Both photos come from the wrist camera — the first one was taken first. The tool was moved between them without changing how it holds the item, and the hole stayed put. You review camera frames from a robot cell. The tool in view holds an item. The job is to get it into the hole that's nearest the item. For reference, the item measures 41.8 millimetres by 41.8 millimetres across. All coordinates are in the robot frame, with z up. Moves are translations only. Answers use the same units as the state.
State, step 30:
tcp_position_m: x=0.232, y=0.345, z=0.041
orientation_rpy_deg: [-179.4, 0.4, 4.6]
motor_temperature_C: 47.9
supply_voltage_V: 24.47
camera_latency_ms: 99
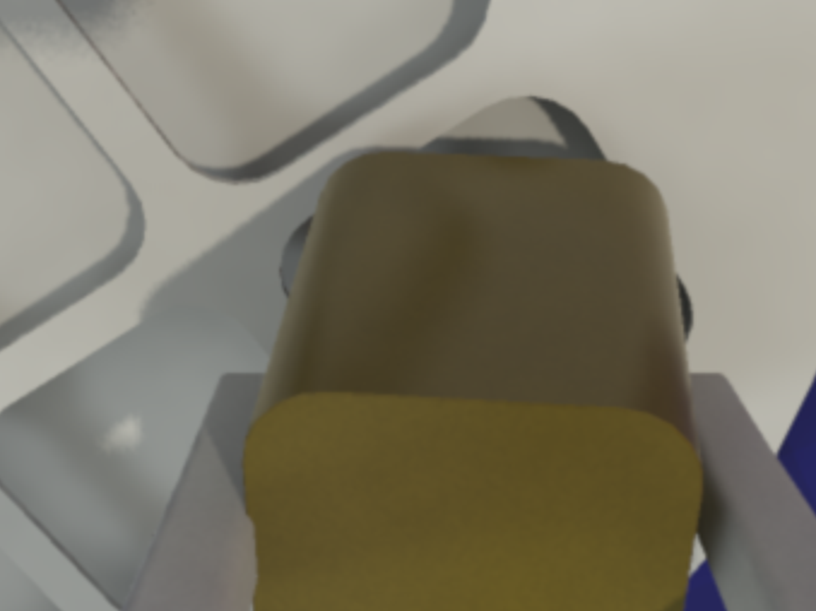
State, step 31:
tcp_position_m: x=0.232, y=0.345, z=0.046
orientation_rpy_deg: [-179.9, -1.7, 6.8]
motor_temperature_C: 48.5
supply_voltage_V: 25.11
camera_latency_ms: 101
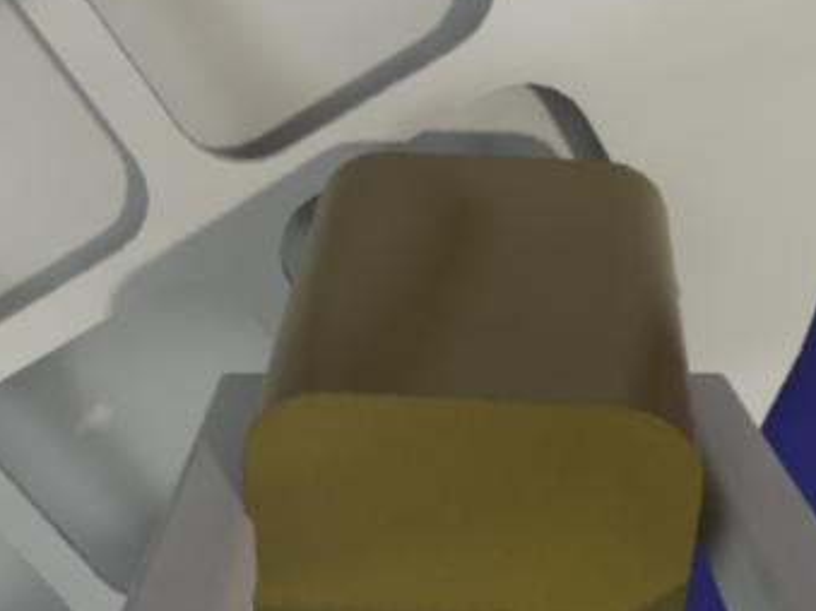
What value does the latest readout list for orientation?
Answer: [-179.9, -1.7, 6.8]
